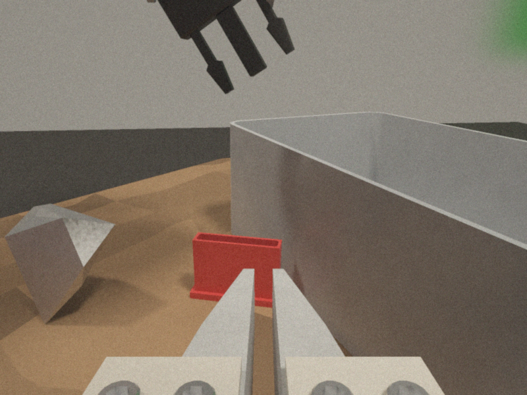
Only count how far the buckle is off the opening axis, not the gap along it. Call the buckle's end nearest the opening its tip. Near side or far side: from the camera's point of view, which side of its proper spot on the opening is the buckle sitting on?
Far side
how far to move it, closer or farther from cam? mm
closer, 3 mm
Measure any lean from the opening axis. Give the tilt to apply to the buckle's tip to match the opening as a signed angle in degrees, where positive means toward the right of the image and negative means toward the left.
-32°
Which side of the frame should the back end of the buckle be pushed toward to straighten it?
Right
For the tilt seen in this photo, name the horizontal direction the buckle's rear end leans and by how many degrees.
Left, 32°
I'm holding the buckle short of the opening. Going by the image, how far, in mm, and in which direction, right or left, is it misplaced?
9 mm, right
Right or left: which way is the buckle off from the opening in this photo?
It's off to the right.
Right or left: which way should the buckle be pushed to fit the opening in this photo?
It should be pushed to the left.
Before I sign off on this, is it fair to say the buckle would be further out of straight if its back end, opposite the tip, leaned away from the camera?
Yes
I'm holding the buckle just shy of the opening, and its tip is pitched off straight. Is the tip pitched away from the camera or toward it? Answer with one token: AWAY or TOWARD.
TOWARD
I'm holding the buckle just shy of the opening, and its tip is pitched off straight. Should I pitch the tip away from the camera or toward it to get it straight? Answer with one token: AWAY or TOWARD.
AWAY
